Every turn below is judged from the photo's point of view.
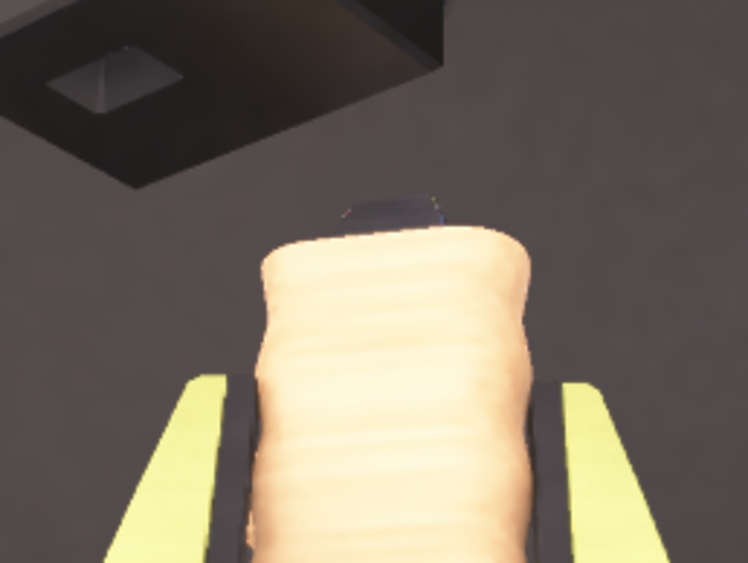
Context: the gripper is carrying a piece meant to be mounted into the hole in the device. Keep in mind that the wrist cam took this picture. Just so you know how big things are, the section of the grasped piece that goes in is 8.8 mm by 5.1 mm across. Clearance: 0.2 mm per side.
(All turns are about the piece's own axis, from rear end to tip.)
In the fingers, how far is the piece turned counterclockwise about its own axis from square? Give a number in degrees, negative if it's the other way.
15
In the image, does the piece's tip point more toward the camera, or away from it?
Away
